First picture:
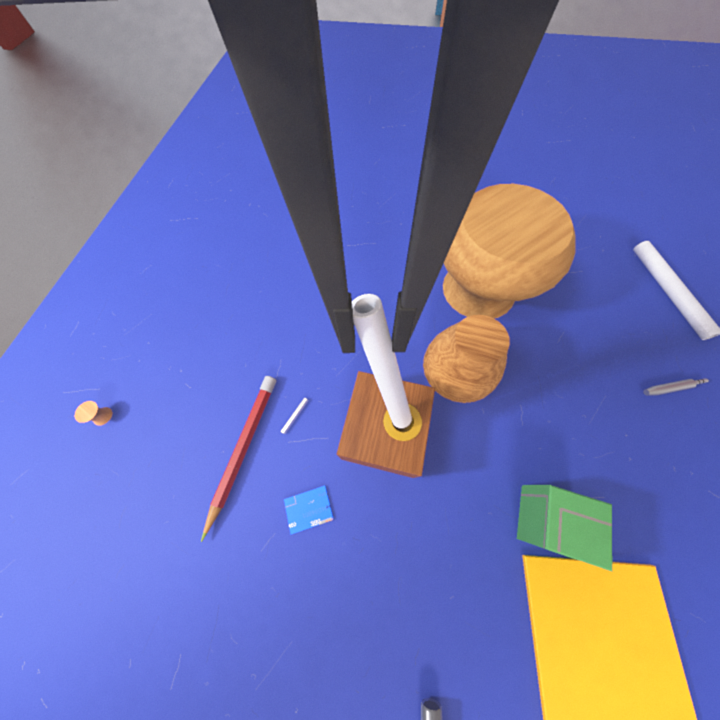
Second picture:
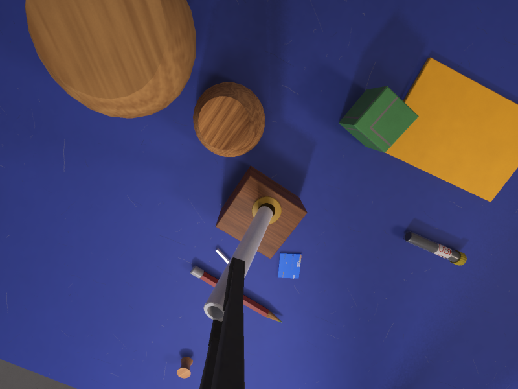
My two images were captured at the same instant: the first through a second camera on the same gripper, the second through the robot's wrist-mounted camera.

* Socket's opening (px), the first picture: (402,421)
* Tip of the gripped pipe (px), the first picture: (401,418)
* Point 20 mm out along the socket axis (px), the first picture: (406,414)
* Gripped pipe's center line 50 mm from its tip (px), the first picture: (389,379)
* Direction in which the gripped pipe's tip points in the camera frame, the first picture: [0.25, 0.57, 0.78]
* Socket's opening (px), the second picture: (266,211)
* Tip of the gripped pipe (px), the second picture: (265,213)
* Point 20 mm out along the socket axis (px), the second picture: (267,220)
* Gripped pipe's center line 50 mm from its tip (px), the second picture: (247,247)
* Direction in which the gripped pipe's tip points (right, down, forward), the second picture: [0.28, -0.43, 0.86]
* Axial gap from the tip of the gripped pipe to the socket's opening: 3 mm
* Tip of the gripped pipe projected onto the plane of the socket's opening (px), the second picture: (265,211)
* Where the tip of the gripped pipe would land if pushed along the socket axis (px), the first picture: (401,419)
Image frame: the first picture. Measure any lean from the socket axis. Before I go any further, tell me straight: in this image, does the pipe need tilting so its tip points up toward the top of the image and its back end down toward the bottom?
Yes
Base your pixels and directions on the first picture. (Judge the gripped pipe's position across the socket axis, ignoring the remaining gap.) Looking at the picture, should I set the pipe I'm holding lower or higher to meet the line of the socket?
lower
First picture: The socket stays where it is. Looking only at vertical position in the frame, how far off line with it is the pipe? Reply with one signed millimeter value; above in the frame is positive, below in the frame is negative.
+1 mm
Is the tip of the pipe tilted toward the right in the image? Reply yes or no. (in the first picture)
yes
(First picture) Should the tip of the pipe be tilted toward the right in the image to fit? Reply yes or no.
no
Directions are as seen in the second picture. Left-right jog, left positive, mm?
-1 mm
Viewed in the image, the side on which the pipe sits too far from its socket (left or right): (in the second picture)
Left
